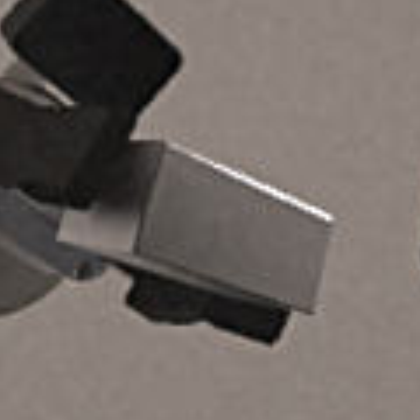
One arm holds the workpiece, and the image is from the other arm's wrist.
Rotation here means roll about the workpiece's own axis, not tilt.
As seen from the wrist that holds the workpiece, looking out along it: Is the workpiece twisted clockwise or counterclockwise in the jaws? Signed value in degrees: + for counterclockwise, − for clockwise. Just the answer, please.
-13.5

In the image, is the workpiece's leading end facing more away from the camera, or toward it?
Toward

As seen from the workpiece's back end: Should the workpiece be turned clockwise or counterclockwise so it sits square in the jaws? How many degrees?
Counterclockwise, 13.5 degrees

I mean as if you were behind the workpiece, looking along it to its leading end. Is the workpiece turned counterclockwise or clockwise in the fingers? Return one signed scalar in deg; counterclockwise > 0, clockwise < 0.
-13.5
